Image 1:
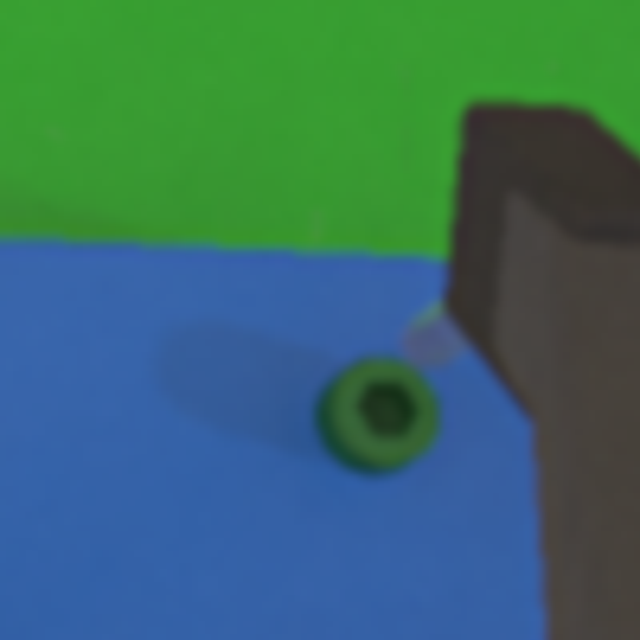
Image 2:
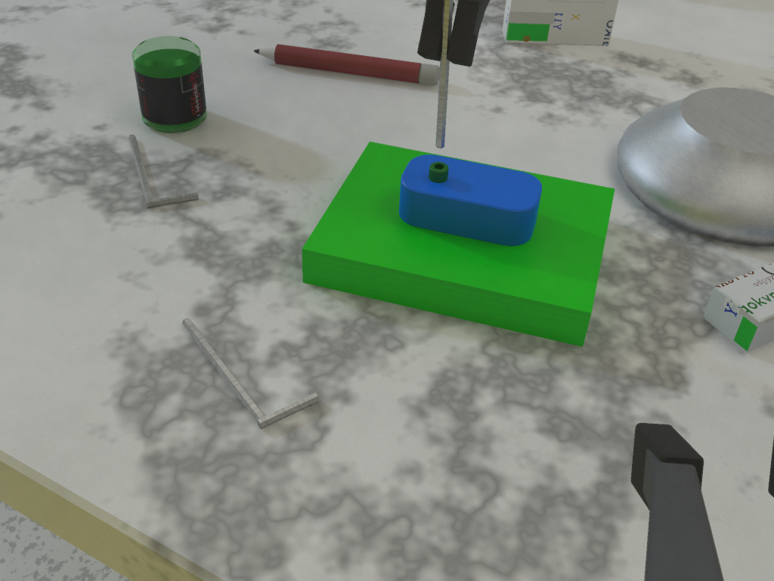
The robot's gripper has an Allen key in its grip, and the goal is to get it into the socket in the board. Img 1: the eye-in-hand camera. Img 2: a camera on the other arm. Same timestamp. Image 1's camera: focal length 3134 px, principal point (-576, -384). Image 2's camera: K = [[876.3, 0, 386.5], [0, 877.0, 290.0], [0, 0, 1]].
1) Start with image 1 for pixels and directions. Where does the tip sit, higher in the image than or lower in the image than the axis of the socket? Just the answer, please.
higher

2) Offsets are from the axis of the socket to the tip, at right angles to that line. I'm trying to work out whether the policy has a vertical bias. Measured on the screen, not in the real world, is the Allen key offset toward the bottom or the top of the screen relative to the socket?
Top

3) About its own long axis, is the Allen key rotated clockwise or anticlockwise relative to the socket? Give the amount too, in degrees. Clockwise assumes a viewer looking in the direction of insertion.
Can't tell exactly from this view: probably between 24° clockwise and 5° anticlockwise. I'd look again from closer, or from another side.

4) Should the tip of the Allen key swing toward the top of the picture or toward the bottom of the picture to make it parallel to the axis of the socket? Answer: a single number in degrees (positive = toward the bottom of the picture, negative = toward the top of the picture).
0

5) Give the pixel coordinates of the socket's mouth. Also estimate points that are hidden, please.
(388, 409)

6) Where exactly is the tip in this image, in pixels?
(424, 345)

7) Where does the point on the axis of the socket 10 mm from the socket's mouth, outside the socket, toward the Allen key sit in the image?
(429, 379)

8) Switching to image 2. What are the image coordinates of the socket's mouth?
(439, 166)

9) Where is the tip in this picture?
(439, 146)

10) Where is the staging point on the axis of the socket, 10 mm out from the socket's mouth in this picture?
(441, 142)

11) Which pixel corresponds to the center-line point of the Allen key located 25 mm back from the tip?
(443, 82)

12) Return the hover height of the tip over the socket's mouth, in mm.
10 mm

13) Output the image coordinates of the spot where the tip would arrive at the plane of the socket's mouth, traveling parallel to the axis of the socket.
(437, 169)

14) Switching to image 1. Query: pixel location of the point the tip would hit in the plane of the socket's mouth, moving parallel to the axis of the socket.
(384, 375)
